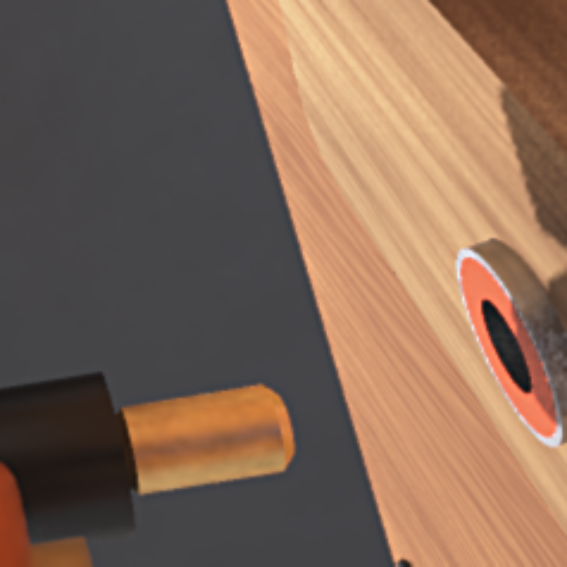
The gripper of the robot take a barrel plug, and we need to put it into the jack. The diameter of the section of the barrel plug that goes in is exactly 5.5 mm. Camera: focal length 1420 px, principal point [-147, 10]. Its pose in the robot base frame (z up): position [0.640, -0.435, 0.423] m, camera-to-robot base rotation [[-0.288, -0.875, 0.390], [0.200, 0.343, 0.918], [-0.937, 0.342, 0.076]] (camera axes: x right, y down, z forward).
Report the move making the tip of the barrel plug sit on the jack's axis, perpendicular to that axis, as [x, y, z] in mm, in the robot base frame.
[0.2, -2.1, 0.0]
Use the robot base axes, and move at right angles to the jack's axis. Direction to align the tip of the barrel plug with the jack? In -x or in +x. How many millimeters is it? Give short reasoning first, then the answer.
Move down in the image ≈ -0.3 mm, along [-1.00, 0.04, 0.00]
Move away from the camera ≈ -2.1 mm, along [0.04, 1.00, 0.00]
x: -0.3 × -1.0 + -2.1 × 0.04 = 0.2 mm
So: 0.2 mm +x
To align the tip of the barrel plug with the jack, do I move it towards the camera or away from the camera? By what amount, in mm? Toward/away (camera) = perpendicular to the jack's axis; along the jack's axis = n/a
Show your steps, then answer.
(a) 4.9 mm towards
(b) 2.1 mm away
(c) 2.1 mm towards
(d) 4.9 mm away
Tip at [284, 425], jack at [506, 345]
Gap along the axis ≈ 14.5 mm
Pushed straight in, it lands at [500, 353]
Its miss has a component of 8.4 px away from the camera
Scale that way ≈ 4.0 px/mm
Offset = 8.4 / 4.0 = 2.1 mm
So: c
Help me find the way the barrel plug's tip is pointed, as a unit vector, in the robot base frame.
[-0.15, 0.10, -0.98]
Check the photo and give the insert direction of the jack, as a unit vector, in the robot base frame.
[0.00, 0.00, -1.00]
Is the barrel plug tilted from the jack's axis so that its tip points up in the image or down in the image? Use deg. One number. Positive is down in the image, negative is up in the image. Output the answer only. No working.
9
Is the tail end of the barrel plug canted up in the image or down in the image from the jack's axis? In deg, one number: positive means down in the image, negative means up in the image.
-9
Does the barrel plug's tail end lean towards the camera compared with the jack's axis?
yes
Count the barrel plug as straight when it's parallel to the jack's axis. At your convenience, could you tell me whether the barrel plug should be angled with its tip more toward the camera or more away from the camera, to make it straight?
Toward
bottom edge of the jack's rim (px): [529, 394]
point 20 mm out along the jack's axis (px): [203, 447]
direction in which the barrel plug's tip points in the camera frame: [0.98, -0.17, -0.04]
